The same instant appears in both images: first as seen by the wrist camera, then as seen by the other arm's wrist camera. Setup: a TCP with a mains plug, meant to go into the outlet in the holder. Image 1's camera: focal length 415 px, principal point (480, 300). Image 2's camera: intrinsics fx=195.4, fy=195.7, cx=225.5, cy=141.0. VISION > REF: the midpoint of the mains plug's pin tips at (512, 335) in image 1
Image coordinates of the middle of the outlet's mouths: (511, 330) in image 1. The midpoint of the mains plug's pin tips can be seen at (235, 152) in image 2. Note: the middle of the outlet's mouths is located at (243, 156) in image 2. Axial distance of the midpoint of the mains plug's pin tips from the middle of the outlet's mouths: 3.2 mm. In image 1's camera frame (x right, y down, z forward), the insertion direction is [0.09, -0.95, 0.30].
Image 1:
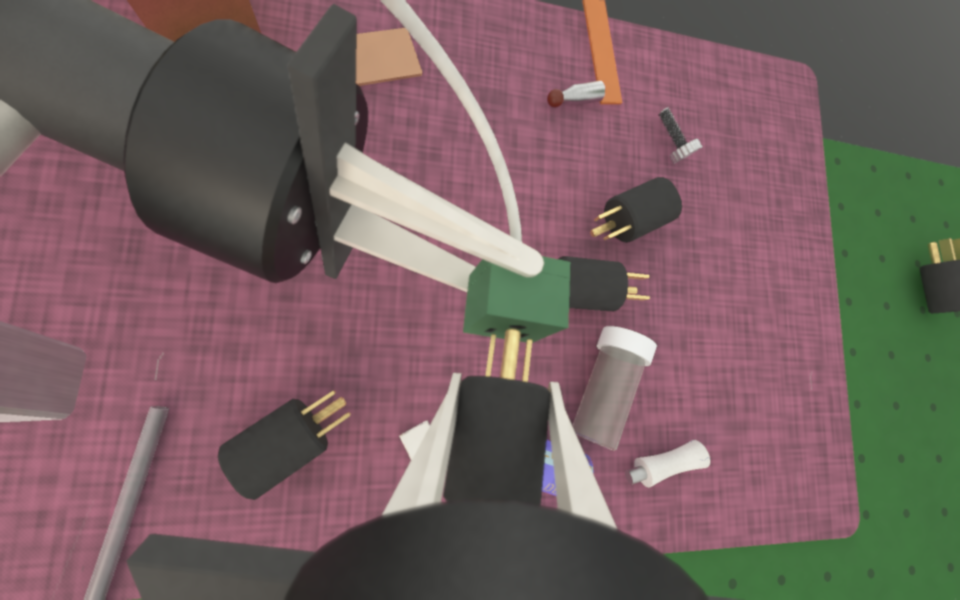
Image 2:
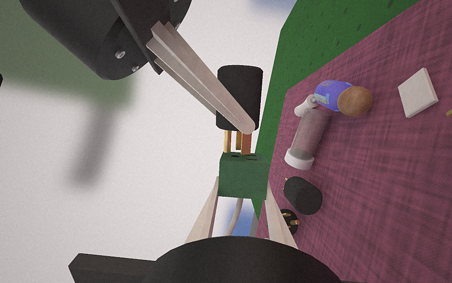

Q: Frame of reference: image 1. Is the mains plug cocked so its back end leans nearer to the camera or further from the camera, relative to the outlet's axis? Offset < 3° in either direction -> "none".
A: none

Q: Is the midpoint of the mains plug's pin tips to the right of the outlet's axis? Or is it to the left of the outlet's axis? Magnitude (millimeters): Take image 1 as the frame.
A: 0 mm

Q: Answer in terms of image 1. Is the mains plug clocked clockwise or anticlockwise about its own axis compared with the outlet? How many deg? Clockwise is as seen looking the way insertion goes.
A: 17.6° anticlockwise

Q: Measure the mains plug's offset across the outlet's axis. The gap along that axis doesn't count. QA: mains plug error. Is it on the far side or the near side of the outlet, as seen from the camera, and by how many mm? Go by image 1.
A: Near side, 6 mm

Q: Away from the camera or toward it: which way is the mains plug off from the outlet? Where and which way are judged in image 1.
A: toward

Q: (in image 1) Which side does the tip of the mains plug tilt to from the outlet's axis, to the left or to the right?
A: right

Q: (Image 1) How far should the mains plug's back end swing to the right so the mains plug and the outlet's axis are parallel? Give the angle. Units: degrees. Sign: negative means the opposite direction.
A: 2.9
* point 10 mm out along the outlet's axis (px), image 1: (509, 357)
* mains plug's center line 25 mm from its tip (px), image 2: (237, 115)
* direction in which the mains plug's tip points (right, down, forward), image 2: [-0.04, 0.98, 0.21]
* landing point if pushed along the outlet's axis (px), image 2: (235, 156)
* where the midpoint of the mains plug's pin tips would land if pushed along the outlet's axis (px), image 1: (512, 326)
